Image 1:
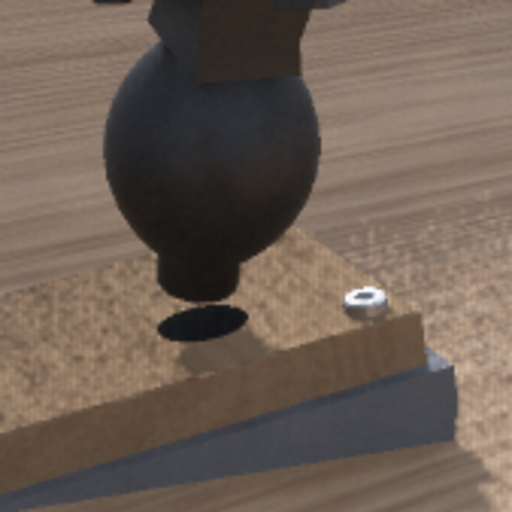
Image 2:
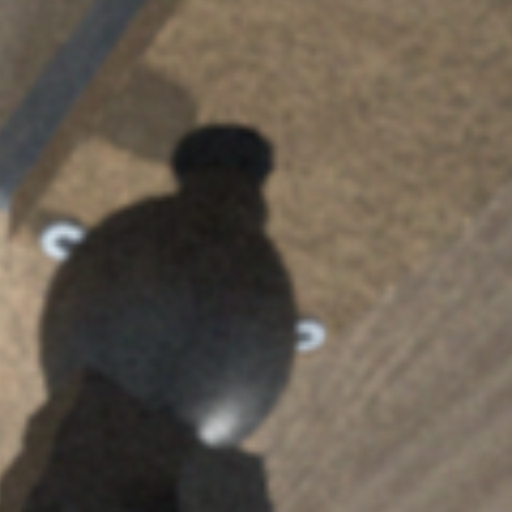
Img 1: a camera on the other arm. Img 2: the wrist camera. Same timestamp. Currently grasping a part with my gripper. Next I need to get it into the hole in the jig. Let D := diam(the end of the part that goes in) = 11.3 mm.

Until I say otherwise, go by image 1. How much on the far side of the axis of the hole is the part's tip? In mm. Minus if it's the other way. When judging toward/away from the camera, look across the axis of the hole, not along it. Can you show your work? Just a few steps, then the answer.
Image 1: leading end at (196, 281), hole at (202, 323)
Image 2: leading end at (223, 201), hole at (222, 162)
Let g be the gap along the axis, d the offset away from image 1's camera, and s the offset to the right in image 1
s ≈ 0.1 mm
In image 1 it looks 5.6 mm out along the axis: 0.93 g + 0.38 d = 5.6
In image 2 it looks 0.0 mm across the axis (right is positive): 0.62 d - 0.78 s = 0.0
Solving: g = 6.0 mm, d = 0.1 mm
Final answer: +0.1
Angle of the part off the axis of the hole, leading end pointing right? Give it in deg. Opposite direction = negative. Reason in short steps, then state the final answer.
Leading end at (196, 281)
30 mm back along its center line: (219, 80)
If it were straight, that would be at (161, 64)
The difference has a component of 54.1 px right
At about 7.86 px/mm, that's 54.1 / 7.86 = 6.9 mm
Its tail end leans asin(6.9 / 30) = 13° that way, so its leading end points left
Final answer: -13
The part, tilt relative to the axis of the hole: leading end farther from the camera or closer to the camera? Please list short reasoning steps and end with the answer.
If it were straight, the part would be seen about 69° from end-on
It's seen about 57° from end-on
Its tail end leans 69 - 57 = 12° closer to the camera, so its leading end points farther from the camera
Final answer: Farther
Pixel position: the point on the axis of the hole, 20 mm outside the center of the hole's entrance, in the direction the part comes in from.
(179, 183)
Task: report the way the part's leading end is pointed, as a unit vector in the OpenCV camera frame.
[-0.11, 0.86, 0.50]
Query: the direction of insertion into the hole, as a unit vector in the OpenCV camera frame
[0.14, 0.94, 0.32]
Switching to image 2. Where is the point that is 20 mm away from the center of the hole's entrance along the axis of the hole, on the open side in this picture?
(227, 294)
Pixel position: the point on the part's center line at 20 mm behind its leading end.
(169, 330)
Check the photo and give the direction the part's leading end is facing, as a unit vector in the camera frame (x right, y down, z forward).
[0.34, -0.82, 0.47]
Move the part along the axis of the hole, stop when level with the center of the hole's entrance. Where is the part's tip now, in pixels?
(222, 163)
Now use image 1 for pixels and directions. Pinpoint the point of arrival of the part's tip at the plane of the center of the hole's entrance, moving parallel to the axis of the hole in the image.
(203, 322)
